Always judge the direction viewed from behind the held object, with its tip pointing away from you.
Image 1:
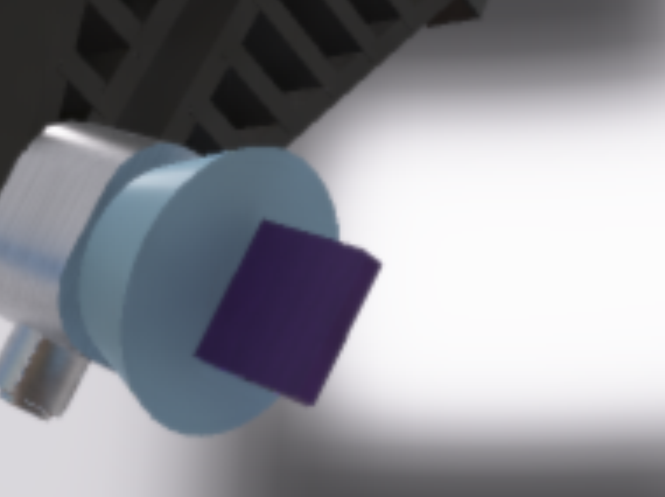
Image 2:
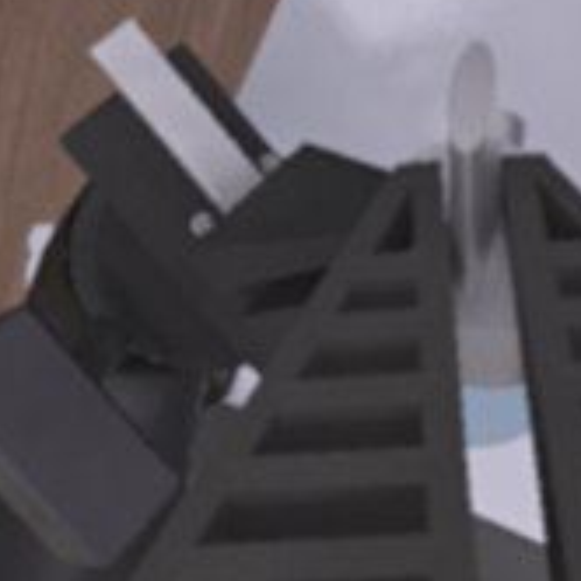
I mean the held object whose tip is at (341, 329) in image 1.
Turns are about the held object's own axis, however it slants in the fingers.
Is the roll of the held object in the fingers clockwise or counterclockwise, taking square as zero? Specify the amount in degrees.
11 degrees clockwise
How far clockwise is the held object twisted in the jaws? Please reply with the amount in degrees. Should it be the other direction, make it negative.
11
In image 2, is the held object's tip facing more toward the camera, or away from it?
Away
